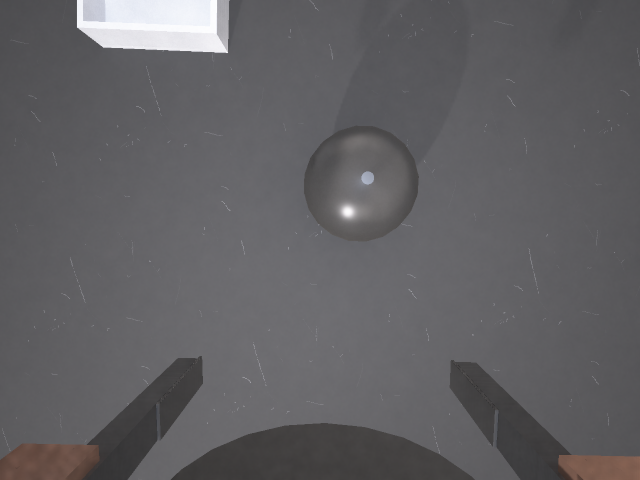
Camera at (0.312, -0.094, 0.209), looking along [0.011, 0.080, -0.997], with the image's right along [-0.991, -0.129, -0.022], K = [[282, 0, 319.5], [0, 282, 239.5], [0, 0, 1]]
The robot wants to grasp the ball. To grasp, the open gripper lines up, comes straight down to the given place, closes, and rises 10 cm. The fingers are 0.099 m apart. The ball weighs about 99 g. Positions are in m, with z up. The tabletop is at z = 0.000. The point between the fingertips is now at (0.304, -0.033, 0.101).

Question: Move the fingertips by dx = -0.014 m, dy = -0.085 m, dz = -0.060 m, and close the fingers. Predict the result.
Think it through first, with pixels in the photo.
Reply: Open fingertips: (283, 181) and (453, 181)
Their height above the table: 0.041 m
Way in: clear.
The fingers overlap it by 0.027 m from their tips.
Width at the pads: 0.065 m
Once gripped, the pads press on it about 10° from head-on.
Weight: about 99 g
Center of mass: (359, 185), 0.002 m horizontally from the middle of where it's gripped
The pads can hold that.
Answer: It's held firmly, and lifts cleanly.
